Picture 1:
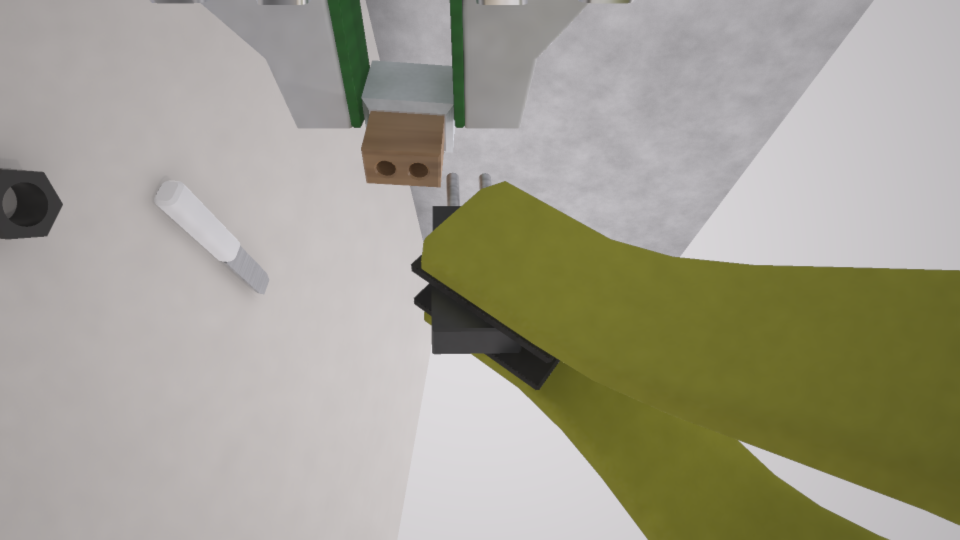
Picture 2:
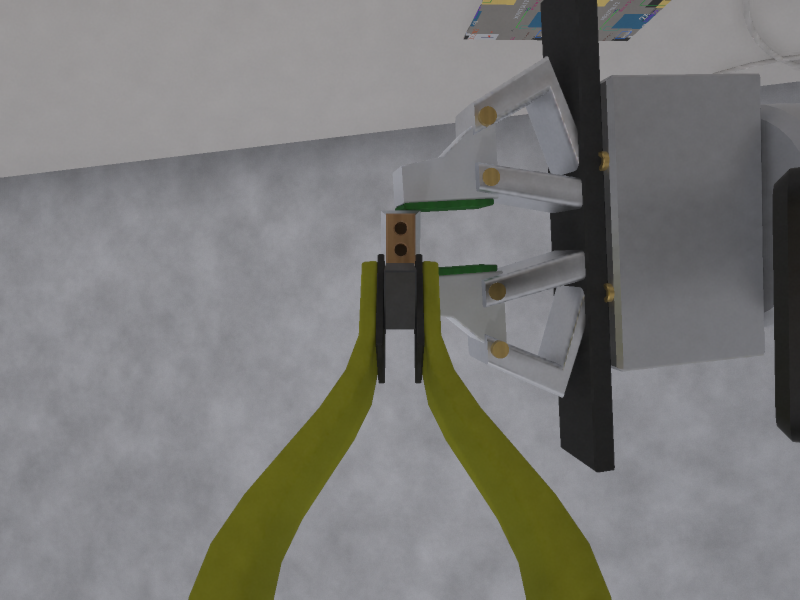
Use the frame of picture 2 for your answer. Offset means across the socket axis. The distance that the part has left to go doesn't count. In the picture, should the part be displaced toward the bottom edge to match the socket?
No
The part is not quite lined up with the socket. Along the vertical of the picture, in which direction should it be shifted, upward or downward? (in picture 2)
Upward
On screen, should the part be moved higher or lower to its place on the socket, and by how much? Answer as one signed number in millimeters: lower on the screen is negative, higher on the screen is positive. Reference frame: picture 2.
+10 mm
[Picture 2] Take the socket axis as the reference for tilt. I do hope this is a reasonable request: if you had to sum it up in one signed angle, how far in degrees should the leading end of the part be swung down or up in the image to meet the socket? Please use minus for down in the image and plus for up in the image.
-4°
